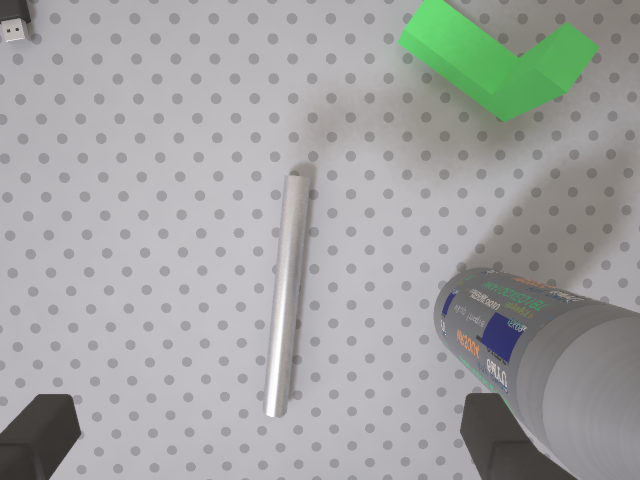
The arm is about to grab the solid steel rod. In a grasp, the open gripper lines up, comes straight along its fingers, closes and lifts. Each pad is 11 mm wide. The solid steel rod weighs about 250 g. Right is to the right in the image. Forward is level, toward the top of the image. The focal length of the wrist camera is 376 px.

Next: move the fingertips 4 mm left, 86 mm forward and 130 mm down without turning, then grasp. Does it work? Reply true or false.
false

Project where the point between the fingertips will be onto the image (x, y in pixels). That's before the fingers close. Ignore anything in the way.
[287, 156]
